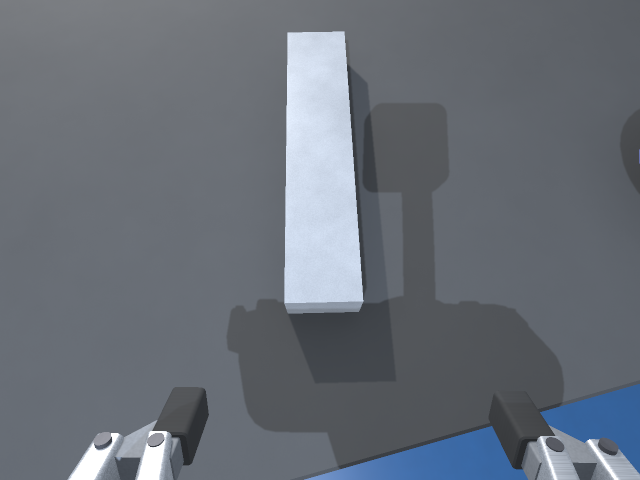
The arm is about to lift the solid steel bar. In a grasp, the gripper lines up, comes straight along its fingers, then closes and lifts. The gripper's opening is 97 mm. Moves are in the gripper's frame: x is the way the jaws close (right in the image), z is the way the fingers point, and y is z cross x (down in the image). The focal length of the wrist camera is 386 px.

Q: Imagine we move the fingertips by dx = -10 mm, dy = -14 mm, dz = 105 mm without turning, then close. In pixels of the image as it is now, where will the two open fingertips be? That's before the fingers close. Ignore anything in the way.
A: (238, 245) and (405, 247)

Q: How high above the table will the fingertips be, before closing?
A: 22 mm

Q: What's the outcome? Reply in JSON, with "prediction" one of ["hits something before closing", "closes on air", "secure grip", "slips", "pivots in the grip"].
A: {"prediction": "pivots in the grip"}

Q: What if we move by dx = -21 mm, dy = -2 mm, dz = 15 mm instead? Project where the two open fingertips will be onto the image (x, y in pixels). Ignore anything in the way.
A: (163, 366) and (419, 369)

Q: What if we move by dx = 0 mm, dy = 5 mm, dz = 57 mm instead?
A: (241, 320) and (441, 322)
